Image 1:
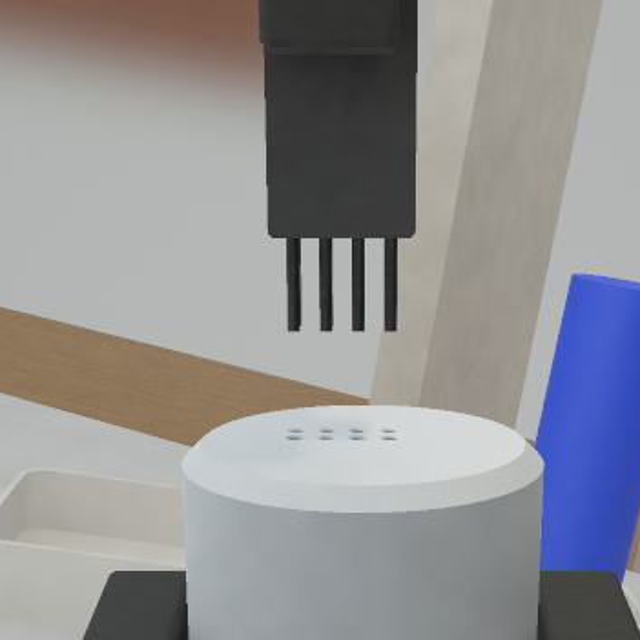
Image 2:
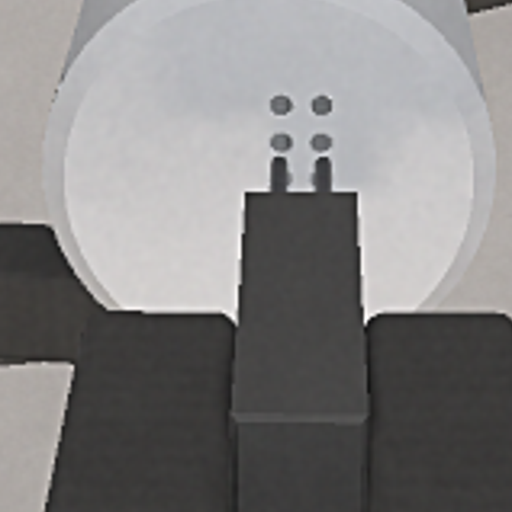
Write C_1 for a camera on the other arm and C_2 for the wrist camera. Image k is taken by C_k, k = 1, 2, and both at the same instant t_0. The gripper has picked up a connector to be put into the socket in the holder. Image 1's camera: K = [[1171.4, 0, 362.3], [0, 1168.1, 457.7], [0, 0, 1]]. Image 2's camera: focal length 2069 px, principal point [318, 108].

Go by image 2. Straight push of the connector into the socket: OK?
Yes. It's lined up and straight, so slide it straight in.
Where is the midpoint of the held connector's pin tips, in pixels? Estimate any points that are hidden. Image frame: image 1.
[342, 328]
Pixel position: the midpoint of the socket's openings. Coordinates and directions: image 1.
[343, 433]
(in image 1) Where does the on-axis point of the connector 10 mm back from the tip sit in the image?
[342, 200]
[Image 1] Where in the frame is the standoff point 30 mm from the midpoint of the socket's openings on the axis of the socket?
[341, 47]
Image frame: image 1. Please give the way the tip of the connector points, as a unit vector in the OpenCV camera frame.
[0.00, 0.97, 0.26]
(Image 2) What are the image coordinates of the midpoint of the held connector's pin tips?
[300, 222]
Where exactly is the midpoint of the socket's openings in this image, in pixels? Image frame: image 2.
[301, 162]
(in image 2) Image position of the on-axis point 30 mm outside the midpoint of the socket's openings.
[299, 410]
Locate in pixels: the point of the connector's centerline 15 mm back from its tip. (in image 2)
[300, 347]
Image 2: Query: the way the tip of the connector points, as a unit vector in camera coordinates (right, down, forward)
[-0.01, -0.39, 0.92]
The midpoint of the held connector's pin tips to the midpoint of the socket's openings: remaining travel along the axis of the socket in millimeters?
8.7 mm
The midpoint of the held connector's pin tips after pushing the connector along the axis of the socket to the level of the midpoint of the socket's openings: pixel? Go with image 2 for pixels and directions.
[301, 162]
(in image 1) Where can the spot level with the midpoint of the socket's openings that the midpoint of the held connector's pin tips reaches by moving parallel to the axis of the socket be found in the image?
[343, 433]
